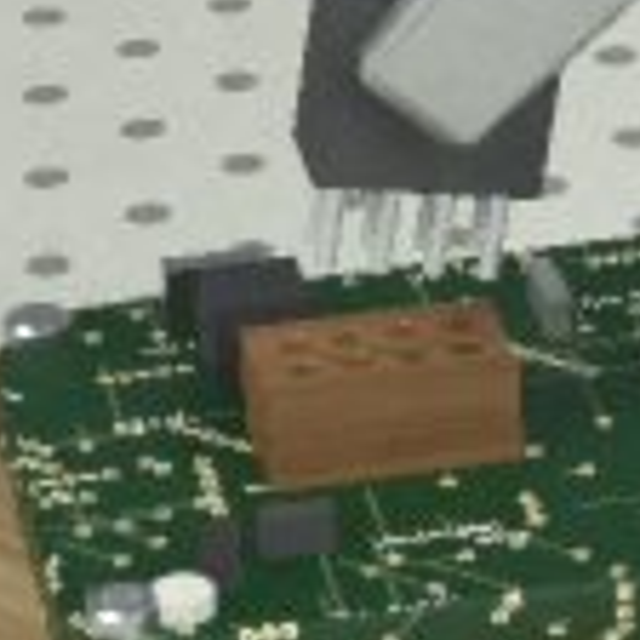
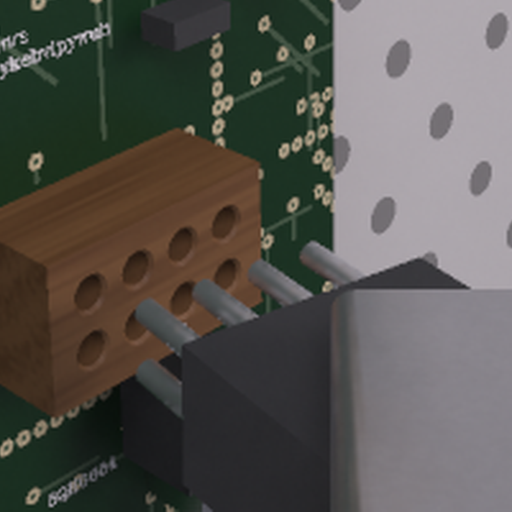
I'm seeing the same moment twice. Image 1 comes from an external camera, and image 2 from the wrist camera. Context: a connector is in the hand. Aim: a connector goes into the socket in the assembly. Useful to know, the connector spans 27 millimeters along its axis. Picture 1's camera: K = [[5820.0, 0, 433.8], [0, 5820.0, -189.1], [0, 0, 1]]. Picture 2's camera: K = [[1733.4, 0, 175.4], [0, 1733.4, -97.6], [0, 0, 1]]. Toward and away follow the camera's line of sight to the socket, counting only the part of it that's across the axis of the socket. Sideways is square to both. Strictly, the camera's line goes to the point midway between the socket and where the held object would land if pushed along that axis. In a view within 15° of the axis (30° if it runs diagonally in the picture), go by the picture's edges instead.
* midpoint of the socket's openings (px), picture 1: (378, 345)
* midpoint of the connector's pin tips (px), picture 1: (401, 259)
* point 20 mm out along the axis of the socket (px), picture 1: (368, 150)
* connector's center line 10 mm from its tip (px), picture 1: (416, 159)
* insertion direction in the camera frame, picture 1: [0.04, 0.92, 0.38]
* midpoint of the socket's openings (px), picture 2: (161, 285)
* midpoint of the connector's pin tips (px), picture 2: (230, 310)
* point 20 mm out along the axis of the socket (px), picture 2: (348, 382)
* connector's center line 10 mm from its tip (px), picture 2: (310, 371)
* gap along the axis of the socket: 10 mm
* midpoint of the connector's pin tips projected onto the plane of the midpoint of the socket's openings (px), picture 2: (141, 265)
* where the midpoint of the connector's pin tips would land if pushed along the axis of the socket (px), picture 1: (406, 355)

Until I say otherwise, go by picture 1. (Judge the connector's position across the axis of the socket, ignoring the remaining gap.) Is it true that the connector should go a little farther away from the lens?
Yes

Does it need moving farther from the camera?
Yes.

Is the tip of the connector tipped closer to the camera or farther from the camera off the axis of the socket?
closer

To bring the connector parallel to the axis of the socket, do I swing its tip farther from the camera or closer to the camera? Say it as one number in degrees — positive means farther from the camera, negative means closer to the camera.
2

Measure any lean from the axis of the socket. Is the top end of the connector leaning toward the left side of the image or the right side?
Right side

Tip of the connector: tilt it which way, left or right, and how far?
11° to the right
